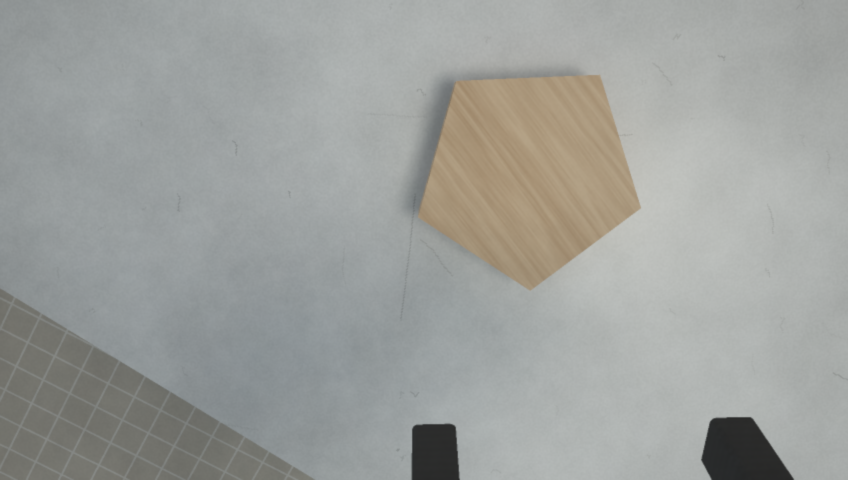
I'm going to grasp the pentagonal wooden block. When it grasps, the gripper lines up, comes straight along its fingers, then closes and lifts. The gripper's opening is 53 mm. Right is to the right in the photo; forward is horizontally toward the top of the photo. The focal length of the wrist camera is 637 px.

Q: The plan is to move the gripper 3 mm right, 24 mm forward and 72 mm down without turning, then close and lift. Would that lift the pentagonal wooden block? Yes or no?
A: No

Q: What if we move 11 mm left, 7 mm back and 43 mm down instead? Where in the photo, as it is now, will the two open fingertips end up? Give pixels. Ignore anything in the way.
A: [408, 390] and [596, 385]

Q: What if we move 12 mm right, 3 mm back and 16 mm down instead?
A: [504, 423] and [726, 418]

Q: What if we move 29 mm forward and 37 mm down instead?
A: [450, 273] and [652, 268]

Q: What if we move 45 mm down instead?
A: [448, 363] and [635, 359]
